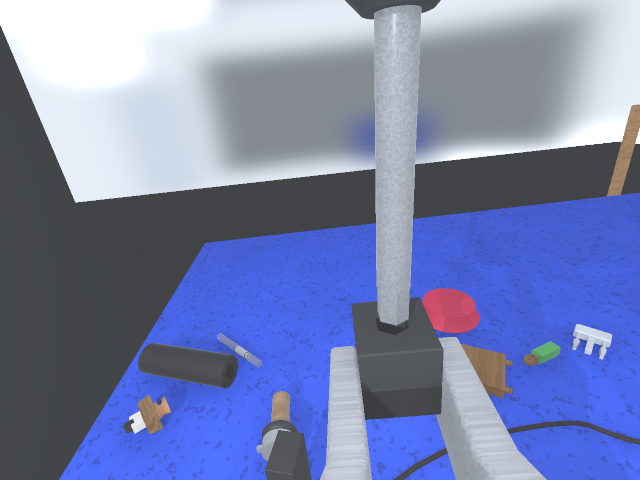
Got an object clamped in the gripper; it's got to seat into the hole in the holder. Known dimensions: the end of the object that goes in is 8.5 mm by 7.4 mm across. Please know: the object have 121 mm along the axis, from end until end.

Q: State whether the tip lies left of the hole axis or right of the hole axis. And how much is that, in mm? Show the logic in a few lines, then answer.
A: Tip at (392, 316), hole at (391, 323)
Gap along the axis ≈ 1.4 mm
Pushed straight in, it lands at (392, 321)
Its miss has a component of 1.1 px right
Scale that way ≈ 3.79 px/mm
Offset = 1.1 / 3.79 = 0.3 mm
Answer: Right, 0.3 mm
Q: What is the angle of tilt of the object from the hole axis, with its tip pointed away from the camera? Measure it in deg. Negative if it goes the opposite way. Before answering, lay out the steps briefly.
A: Tip at (392, 316)
50 mm back along its center line: (395, 119)
If it were straight, that would be at (384, 121)
The difference has a component of 0.6 px farther from the camera
At about 0.54 px/mm, that's 0.6 / 0.54 = 1.1 mm
Its back end leans asin(1.1 / 50) = 1° that way, so its tip points closer to the camera
Answer: -1
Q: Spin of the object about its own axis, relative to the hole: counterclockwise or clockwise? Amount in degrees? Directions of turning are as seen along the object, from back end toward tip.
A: Counterclockwise, 2°
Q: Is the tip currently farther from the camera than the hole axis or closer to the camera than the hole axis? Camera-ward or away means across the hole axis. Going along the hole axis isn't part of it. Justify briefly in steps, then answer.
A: Tip at (392, 316), hole at (391, 323)
Gap along the axis ≈ 1.4 mm
Pushed straight in, it lands at (392, 321)
Its miss has a component of 2.1 px farther from the camera
Scale that way ≈ 2.43 px/mm
Offset = 2.1 / 2.43 = 0.9 mm
Answer: Farther
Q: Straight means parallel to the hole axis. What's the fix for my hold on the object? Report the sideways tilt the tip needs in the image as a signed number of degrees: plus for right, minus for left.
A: 3°
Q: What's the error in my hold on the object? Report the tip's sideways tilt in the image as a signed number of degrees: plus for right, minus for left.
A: -3°
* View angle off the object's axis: 53°
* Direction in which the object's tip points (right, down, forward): [0.08, 0.91, 0.40]
